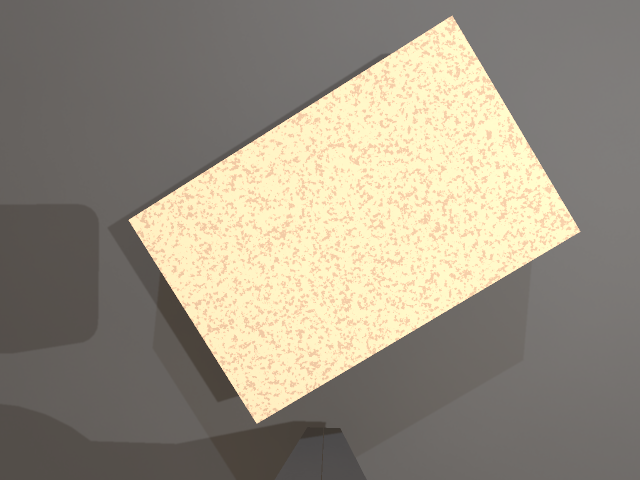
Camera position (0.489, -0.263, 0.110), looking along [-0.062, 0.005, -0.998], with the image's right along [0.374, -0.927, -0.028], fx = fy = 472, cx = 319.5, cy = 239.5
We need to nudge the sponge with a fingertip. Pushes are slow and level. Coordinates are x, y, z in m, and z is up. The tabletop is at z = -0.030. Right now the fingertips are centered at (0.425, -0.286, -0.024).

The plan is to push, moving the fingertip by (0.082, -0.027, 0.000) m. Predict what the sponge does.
It slides, and turns counterclockwise by about 15° (seen from above).

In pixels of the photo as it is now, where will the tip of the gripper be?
(521, 219)

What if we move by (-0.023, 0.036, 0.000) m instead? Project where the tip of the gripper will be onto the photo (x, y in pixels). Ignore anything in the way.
(179, 472)
